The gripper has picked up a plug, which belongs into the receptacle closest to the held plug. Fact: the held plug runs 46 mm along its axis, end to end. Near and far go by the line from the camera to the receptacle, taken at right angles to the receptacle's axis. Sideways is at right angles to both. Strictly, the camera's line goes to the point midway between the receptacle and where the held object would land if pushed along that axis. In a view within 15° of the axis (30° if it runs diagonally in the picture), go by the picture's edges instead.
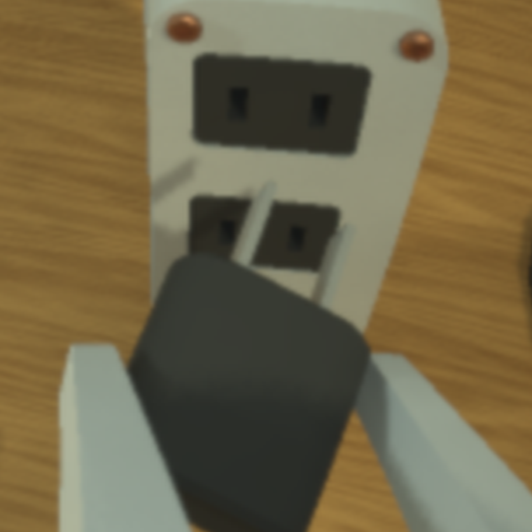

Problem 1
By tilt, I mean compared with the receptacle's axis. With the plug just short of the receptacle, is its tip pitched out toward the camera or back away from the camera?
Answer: Out toward the camera

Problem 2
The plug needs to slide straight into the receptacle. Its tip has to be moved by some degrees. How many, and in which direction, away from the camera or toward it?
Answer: 4 degrees, away from the camera.

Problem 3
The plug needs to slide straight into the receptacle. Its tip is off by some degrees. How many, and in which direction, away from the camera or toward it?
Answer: 4 degrees, toward the camera.

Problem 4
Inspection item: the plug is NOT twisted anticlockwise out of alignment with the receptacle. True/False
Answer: True

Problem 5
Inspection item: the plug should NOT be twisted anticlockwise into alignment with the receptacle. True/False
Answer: False

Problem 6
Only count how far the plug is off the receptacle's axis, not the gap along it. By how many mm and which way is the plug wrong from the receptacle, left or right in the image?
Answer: 3.7 mm right

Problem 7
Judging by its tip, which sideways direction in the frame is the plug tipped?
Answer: Right

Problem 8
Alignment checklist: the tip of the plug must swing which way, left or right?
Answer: left

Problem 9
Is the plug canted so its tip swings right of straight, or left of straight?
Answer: Right
